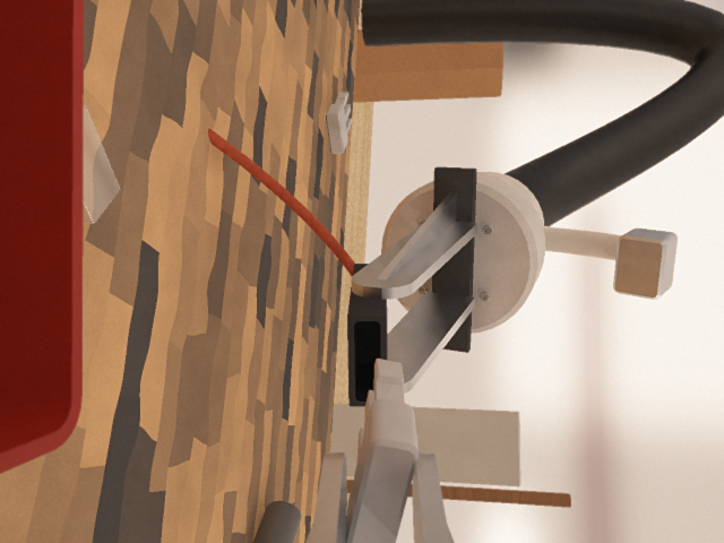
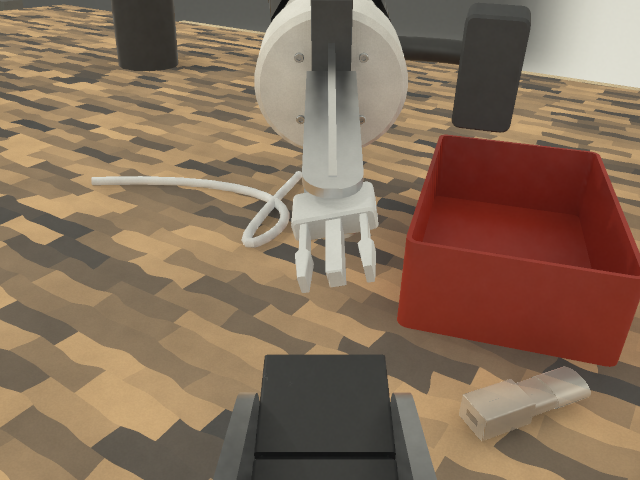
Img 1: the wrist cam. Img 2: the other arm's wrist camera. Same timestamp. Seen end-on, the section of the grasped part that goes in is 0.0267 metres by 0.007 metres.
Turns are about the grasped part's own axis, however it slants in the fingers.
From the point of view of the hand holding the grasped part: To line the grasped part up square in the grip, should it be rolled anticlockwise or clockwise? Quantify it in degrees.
Anticlockwise, 12.4 degrees

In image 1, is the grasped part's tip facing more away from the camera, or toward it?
Away

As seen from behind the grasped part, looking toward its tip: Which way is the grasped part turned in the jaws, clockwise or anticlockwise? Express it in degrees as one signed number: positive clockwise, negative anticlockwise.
+12.4

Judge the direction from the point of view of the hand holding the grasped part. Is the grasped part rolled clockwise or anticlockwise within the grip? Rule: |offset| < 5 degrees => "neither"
Clockwise

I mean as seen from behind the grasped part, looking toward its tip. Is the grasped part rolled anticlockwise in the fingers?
No
